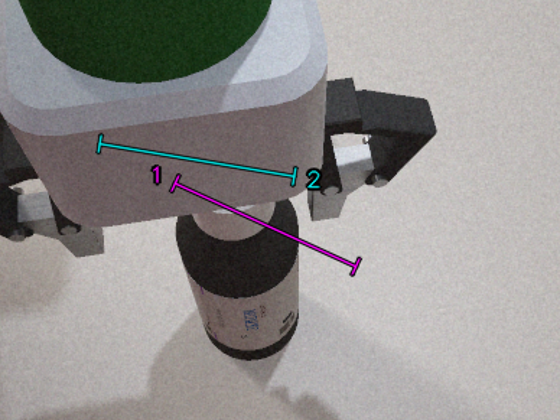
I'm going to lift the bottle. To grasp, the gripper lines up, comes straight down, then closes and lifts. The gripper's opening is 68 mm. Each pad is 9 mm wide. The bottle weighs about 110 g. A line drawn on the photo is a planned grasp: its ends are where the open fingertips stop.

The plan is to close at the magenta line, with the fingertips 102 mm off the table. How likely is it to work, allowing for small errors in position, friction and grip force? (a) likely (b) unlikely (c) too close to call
a
